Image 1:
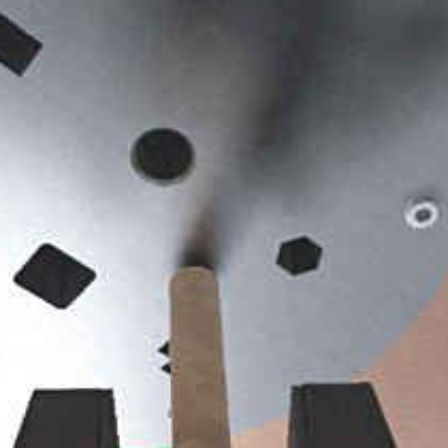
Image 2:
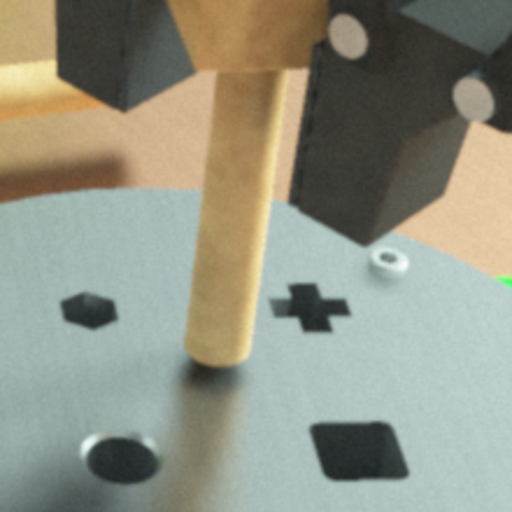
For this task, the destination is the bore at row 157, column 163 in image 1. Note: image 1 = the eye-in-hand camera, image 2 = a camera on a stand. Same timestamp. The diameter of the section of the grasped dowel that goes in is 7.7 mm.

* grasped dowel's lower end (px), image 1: (194, 286)
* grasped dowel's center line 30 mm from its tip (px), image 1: (200, 430)
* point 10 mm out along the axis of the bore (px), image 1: (162, 198)
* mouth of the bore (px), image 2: (122, 456)
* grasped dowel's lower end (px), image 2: (216, 345)
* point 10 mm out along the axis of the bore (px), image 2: (131, 385)
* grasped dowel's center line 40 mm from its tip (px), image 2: (255, 47)
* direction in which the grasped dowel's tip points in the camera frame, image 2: [-0.09, 0.84, 0.54]
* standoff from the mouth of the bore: 2.1 mm
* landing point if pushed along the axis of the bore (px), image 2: (214, 360)
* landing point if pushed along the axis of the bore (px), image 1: (193, 278)
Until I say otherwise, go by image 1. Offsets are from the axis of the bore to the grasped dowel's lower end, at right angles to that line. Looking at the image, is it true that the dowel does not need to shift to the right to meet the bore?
Yes
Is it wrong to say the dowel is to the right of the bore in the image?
No
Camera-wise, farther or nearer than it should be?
Farther
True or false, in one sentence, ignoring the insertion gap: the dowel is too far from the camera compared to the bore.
True, it is too far from the camera.
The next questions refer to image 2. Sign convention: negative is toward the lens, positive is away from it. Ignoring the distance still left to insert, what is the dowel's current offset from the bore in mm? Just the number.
19.4
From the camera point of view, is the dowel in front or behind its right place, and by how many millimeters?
Behind, 19.4 mm
